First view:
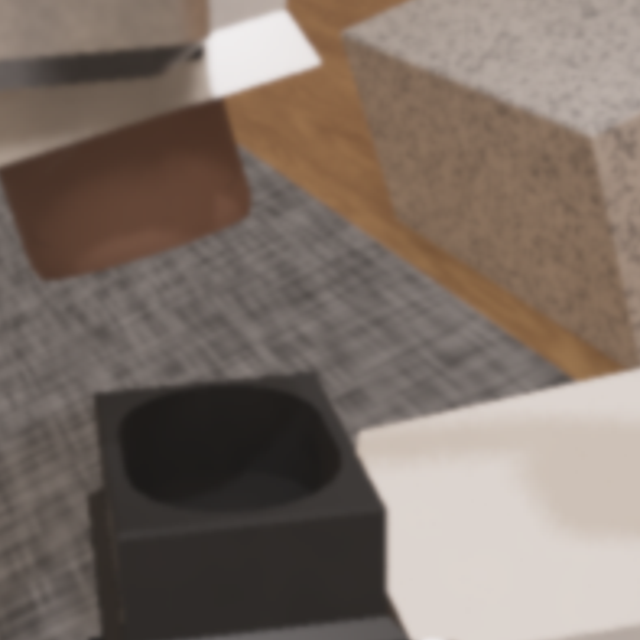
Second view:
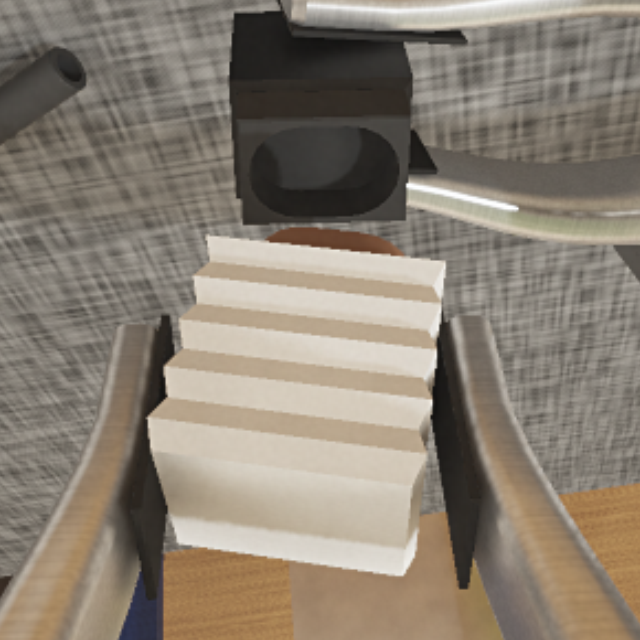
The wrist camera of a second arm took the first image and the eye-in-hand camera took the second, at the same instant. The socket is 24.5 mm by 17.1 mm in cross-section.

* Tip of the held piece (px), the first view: [143, 241]
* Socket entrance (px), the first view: [227, 442]
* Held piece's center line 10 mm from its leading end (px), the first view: [99, 106]
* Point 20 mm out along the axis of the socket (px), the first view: [214, 197]
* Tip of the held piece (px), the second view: [334, 264]
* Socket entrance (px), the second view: [324, 173]
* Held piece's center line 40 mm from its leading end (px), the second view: [285, 511]
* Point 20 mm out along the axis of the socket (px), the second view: [330, 245]
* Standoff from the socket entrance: 17.3 mm
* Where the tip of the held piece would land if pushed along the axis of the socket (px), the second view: [328, 201]
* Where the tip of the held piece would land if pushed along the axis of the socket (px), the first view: [159, 453]
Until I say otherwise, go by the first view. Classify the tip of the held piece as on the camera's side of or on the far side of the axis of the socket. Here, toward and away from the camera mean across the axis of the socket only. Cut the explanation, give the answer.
Camera's side
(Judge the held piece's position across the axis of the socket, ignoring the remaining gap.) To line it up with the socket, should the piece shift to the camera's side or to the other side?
the other side
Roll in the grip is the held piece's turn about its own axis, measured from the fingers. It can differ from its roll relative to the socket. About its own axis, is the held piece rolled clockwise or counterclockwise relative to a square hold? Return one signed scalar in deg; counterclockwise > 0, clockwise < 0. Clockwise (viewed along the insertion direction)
1
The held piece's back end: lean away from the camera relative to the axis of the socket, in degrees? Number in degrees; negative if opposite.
11
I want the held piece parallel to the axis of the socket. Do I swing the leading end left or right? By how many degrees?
Left, 14°
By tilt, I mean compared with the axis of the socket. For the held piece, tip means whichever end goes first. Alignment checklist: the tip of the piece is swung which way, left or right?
right
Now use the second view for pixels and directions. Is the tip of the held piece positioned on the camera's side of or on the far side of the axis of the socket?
Far side
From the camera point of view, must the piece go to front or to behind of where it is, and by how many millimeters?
To front, 5.6 mm
